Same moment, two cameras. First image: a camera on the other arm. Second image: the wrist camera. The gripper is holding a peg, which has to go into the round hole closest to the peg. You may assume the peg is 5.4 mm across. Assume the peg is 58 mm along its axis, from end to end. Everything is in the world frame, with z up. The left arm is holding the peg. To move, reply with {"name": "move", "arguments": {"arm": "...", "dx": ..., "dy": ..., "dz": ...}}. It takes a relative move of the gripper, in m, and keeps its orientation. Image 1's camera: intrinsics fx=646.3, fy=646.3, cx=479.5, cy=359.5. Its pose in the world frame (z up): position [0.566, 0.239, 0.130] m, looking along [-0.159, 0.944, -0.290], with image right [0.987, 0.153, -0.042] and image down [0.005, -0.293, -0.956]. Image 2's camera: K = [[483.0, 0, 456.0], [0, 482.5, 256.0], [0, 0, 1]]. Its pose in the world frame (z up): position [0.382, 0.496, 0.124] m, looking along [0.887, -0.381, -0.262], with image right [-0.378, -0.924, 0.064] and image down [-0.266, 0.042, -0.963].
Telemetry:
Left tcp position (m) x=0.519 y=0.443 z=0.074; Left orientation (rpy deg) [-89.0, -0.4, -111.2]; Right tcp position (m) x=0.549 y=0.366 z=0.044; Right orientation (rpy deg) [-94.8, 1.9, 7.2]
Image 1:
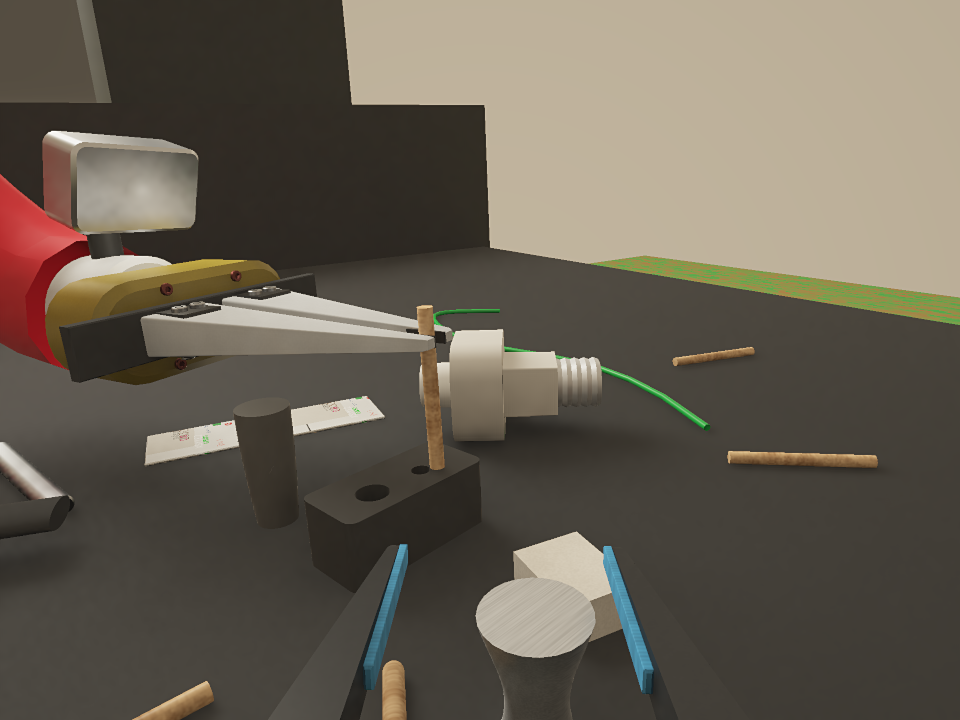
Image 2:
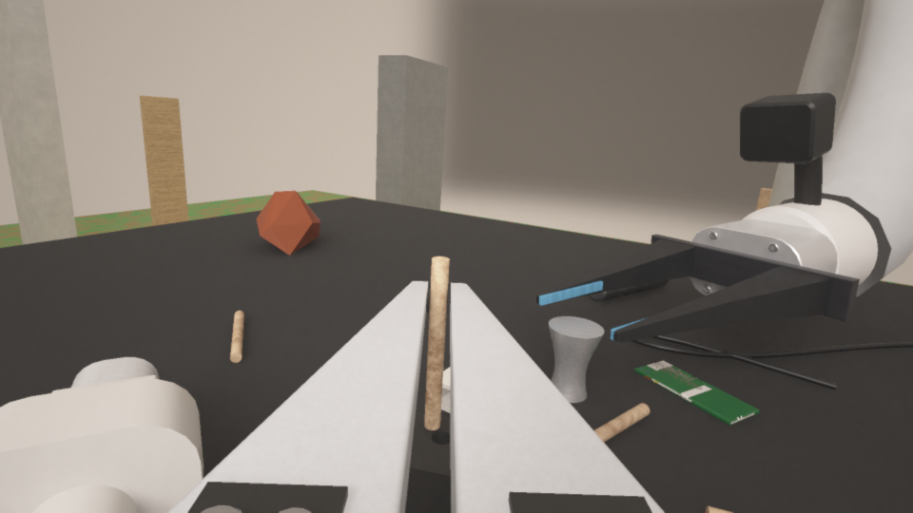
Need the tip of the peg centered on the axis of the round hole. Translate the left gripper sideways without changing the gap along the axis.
{"name": "move", "arguments": {"arm": "left", "dx": -0.006, "dy": -0.001, "dz": 0.000}}
